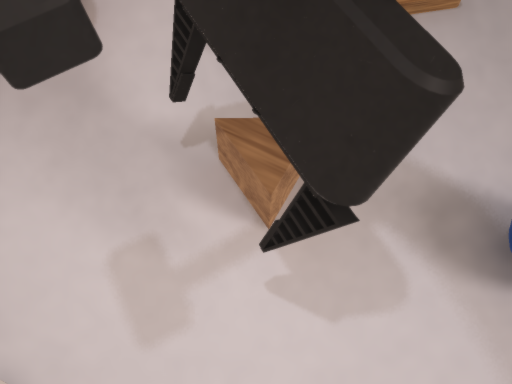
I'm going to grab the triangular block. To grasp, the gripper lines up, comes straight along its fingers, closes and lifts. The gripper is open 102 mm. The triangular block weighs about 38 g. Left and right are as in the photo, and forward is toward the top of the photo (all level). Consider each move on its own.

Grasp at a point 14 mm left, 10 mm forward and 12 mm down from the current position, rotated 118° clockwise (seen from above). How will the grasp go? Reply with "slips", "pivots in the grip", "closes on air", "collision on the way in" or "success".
collision on the way in

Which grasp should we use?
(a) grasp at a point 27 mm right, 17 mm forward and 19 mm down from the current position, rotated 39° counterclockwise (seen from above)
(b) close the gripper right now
(a)

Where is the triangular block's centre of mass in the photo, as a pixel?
[266, 162]
